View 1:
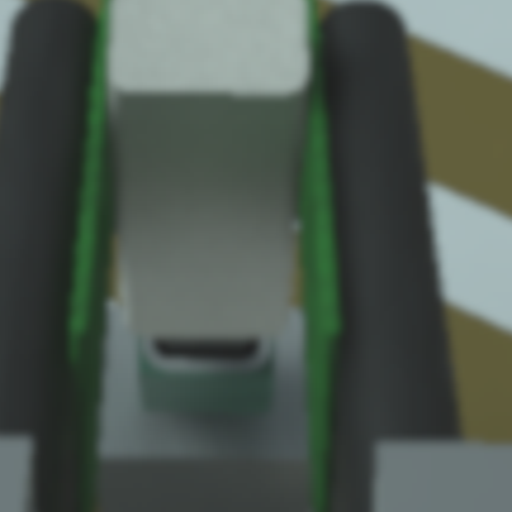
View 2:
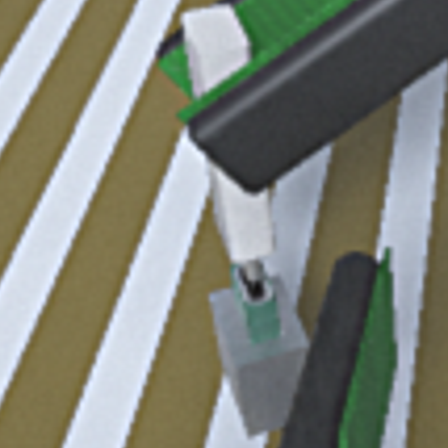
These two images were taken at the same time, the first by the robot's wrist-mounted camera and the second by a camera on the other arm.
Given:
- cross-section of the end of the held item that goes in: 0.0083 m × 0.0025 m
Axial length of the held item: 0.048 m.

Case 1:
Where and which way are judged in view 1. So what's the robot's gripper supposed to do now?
It's lined up and straight, so guide it straight in.
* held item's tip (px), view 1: [205, 324]
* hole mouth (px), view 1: [206, 342]
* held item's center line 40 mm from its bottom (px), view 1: [207, 99]
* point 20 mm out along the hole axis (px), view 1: [206, 244]
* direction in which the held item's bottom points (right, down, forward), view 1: [0.01, 0.56, 0.83]
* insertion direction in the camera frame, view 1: [0.01, 0.56, 0.83]
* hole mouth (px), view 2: [252, 282]
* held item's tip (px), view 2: [250, 266]
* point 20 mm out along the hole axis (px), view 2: [239, 196]
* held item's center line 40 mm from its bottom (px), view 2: [221, 76]
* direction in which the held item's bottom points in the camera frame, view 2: [-0.04, 0.78, 0.63]
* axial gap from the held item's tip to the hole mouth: 4 mm
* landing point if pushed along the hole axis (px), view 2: [253, 283]
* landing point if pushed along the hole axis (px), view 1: [205, 343]
